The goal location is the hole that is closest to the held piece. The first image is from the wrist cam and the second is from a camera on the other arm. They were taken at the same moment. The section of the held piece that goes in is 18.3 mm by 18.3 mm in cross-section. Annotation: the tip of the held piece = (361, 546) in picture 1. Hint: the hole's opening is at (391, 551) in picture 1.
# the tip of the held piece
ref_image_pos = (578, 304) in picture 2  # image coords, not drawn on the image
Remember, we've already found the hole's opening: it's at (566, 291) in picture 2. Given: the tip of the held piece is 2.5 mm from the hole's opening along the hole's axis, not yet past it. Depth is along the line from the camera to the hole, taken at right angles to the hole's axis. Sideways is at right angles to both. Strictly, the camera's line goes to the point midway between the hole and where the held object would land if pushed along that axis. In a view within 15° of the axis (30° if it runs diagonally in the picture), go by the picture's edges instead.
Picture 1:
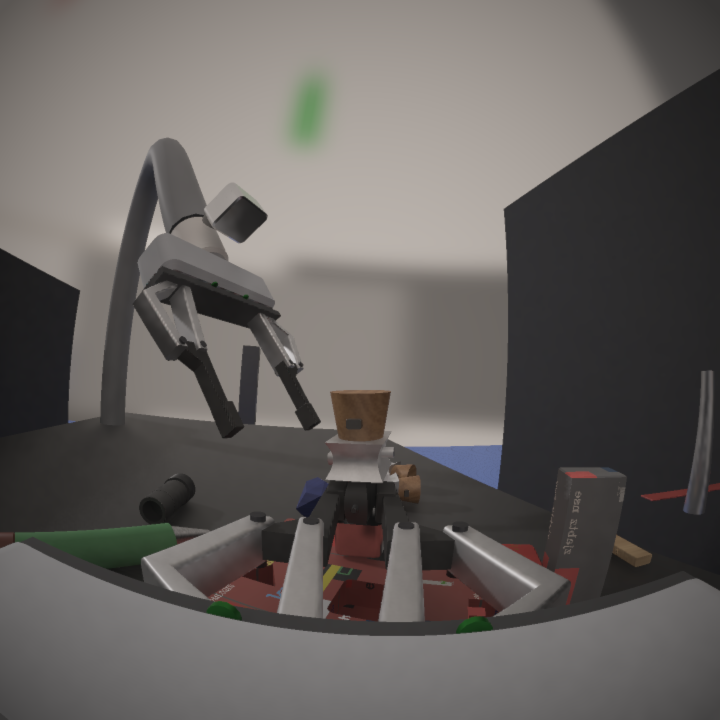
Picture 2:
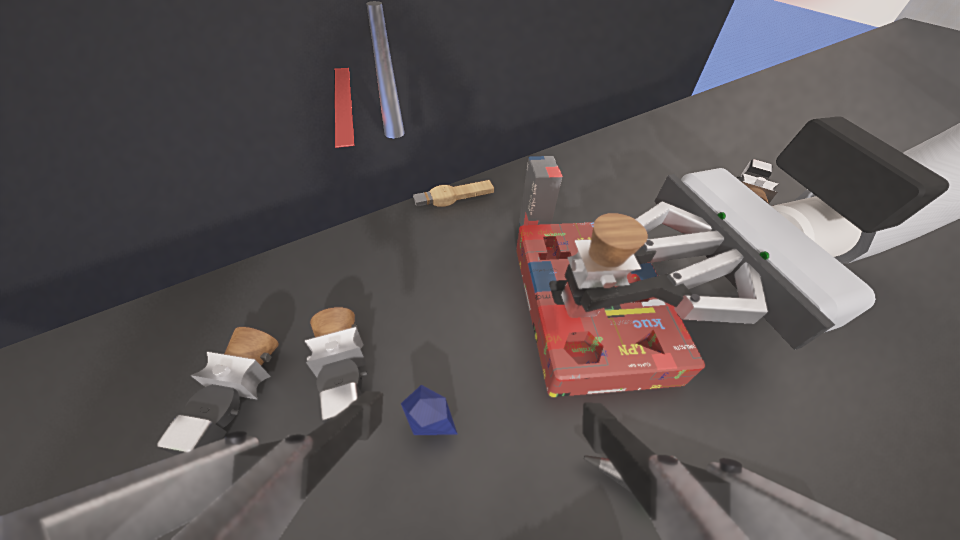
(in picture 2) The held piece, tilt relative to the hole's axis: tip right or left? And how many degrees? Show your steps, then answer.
Tip at (578, 304)
50 mm back along its center line: (609, 249)
If it were straight, that would be at (602, 245)
The difference has a component of 8.6 px right
At about 2.13 px/mm, that's 8.6 / 2.13 = 4.0 mm
Its tail end leans asin(4.0 / 50) = 5° that way, so its tip points left
Answer: 5° left

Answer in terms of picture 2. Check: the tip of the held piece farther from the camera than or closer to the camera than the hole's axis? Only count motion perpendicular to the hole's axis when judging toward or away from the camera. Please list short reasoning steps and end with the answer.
Picture 2: tip at (578, 304), hole at (566, 291)
Picture 1: tip at (361, 546), hole at (391, 551)
Let g be the gap along the axis, d the offset away from picture 2's camera, and s the offset to the right in picture 2
s ≈ 9.4 mm
In picture 2 it looks -4.8 mm out along the axis: 0.64 g + 0.77 d - 0.02 s = -4.8
In picture 1 it looks 1.1 mm out along the axis: 0.9 g - 0.26 d - 0.34 s = 1.1
Solving: g = 2.5 mm, d = -8.0 mm
Answer: Closer

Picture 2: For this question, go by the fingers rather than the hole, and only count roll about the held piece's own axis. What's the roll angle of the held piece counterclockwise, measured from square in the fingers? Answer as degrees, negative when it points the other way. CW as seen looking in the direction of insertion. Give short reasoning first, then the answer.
Across its tip, its midline runs from (565, 305) to (592, 303)
Square in the fingers, that would run from (565, 307) to (591, 301)
So it's rolled about 10° clockwise
Answer: -10
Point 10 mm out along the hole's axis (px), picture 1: (393, 530)
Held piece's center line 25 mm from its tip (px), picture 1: (361, 490)
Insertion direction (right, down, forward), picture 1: [-0.06, 1.00, -0.07]
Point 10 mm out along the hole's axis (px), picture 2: (569, 281)
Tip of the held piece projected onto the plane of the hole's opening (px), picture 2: (578, 306)
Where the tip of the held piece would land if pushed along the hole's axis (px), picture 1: (361, 551)
